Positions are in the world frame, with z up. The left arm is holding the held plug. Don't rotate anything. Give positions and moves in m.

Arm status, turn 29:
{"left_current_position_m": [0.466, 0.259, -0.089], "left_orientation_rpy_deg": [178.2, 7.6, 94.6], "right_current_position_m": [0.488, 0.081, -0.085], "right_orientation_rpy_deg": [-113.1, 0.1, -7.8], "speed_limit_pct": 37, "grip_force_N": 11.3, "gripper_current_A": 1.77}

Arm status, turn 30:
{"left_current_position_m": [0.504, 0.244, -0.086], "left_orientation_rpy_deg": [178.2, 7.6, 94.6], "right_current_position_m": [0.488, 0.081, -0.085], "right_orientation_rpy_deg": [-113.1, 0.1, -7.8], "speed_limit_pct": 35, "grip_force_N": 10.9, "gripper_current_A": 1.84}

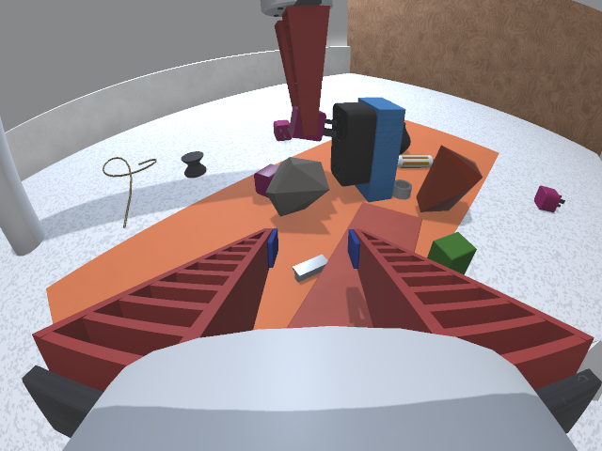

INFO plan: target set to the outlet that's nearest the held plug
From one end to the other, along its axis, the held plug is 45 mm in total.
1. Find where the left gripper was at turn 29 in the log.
[0.466, 0.259, -0.089]

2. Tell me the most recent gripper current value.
1.84 A
